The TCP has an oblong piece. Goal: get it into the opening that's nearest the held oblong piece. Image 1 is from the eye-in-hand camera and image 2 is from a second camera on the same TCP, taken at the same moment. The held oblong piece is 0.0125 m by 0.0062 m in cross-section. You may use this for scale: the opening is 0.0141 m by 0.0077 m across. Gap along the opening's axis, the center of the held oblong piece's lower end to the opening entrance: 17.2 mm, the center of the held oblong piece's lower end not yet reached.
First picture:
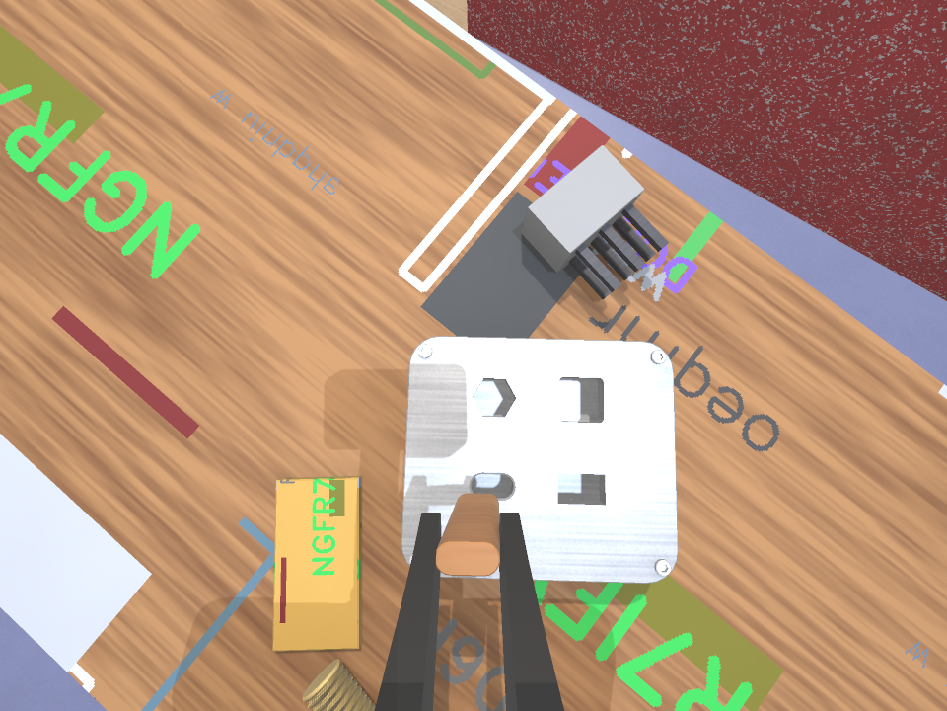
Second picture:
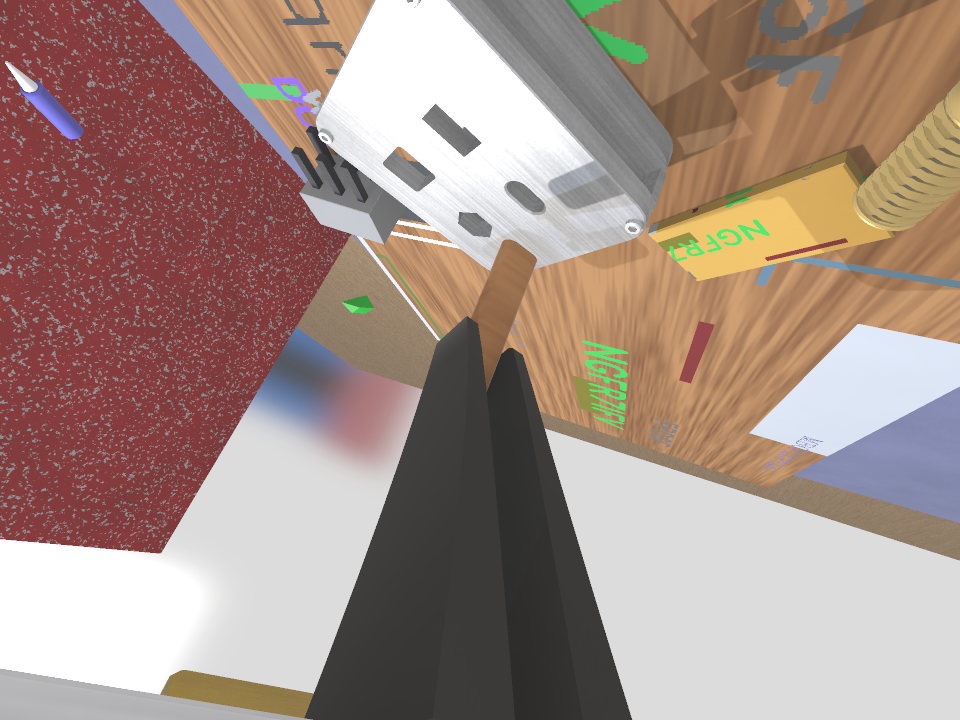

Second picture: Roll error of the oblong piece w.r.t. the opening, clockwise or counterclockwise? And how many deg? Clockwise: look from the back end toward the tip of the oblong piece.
1° counterclockwise
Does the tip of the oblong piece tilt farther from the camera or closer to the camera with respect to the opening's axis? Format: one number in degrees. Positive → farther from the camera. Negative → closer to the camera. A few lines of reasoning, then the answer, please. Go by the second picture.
Tip at (519, 251)
30 mm back along its center line: (484, 339)
If it were straight, that would be at (480, 337)
The difference has a component of 0.7 px farther from the camera
At about 1.17 px/mm, that's 0.7 / 1.17 = 0.6 mm
Its back end leans asin(0.6 / 30) = 1° that way, so its tip points closer to the camera
Answer: -1
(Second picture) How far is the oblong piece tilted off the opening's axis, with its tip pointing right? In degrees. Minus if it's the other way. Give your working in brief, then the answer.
Tip at (519, 251)
30 mm back along its center line: (484, 339)
If it were straight, that would be at (480, 337)
The difference has a component of 4.4 px right
At about 3.56 px/mm, that's 4.4 / 3.56 = 1.2 mm
Its back end leans asin(1.2 / 30) = 2° that way, so its tip points left
Answer: -2
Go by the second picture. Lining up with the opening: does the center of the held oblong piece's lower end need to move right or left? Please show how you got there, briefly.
Tip at (519, 251), opening at (525, 198)
Gap along the axis ≈ 17.2 mm
Pushed straight in, it lands at (540, 206)
Its miss has a component of 16.9 px right
Scale that way ≈ 3.23 px/mm
Offset = 16.9 / 3.23 = 5.2 mm
Answer: Left
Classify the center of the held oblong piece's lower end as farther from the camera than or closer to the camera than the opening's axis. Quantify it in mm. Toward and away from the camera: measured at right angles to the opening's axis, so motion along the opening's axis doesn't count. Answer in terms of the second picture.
0.3 mm farther
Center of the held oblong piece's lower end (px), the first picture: (477, 504)
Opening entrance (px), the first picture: (492, 486)
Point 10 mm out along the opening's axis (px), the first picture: (493, 492)
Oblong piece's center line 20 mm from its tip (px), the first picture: (474, 522)
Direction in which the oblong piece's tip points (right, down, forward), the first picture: [0.05, 0.12, 0.99]
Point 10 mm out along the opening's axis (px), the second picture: (513, 224)
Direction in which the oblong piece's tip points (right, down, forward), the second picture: [0.36, -0.89, 0.27]
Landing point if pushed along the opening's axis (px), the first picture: (477, 492)
